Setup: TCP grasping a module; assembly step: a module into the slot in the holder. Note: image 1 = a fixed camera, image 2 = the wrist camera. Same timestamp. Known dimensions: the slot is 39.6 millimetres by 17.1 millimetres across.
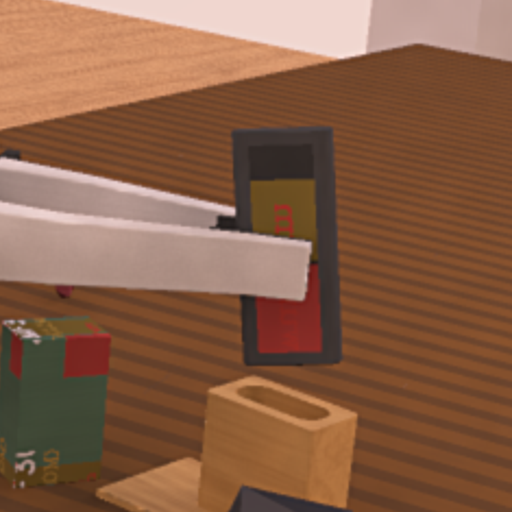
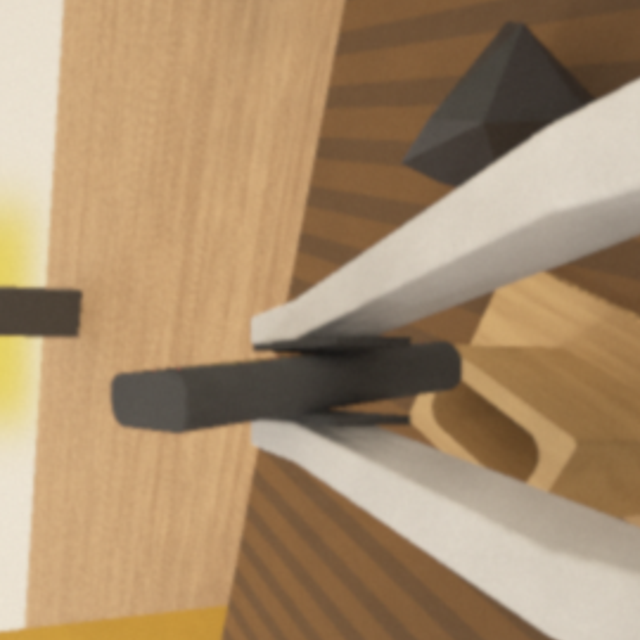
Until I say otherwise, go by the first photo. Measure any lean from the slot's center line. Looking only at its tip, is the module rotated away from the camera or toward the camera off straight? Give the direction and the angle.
Toward the camera, 7°
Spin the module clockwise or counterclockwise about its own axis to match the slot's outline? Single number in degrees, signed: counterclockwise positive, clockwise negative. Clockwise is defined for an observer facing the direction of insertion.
-31
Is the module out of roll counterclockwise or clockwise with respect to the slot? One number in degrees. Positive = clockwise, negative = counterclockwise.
-31
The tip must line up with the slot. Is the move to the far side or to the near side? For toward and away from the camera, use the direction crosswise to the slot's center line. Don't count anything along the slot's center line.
far side
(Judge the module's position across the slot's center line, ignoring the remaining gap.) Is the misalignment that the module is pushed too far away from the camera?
No
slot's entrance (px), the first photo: (282, 402)
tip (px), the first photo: (293, 362)
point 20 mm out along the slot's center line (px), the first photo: (288, 351)
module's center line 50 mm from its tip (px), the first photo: (286, 224)
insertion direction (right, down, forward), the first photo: [-0.13, 0.94, 0.32]
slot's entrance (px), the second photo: (480, 428)
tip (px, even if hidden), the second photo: (405, 367)
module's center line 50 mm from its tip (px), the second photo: (263, 385)
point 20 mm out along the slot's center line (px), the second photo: (422, 430)
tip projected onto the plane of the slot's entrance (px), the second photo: (469, 367)
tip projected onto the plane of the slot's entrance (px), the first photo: (286, 419)
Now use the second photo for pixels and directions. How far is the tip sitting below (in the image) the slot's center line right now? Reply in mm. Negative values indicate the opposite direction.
-17.6
